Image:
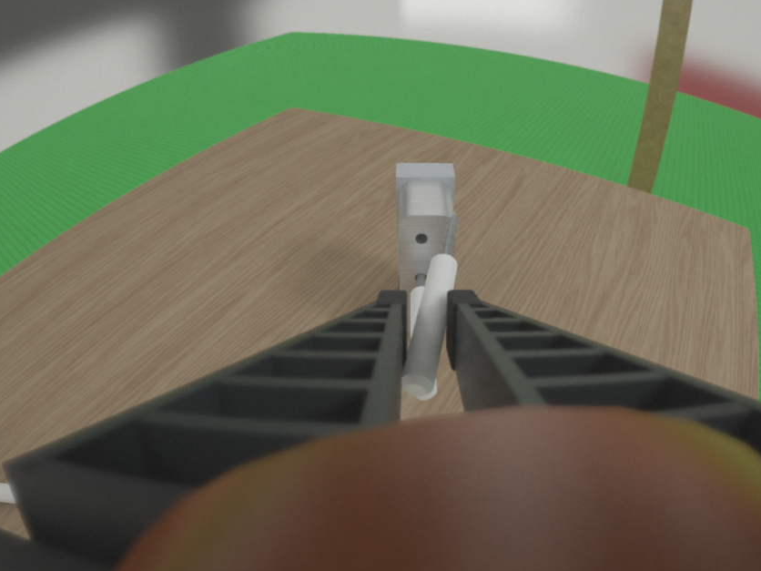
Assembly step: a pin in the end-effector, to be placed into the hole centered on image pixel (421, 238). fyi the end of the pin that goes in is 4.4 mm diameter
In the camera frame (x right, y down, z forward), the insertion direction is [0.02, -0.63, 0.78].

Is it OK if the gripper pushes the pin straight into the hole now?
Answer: Not yet. Tilt the pin's back end 11.0° to the right, pivoting on its leading end. Shift the pin 15.3 mm to the left and 14.1 mm further from the camera. Then guide it straight in.

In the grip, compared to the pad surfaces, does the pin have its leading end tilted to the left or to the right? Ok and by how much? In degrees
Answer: 11.0° right

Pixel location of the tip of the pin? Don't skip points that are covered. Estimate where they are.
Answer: (455, 213)

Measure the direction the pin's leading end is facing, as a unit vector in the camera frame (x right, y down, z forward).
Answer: [0.21, -0.63, 0.75]

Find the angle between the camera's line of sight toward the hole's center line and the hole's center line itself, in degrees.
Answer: 34.8

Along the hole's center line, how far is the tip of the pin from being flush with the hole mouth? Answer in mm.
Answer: 3.8 mm

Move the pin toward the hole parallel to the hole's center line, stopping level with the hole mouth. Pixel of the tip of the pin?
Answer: (454, 208)
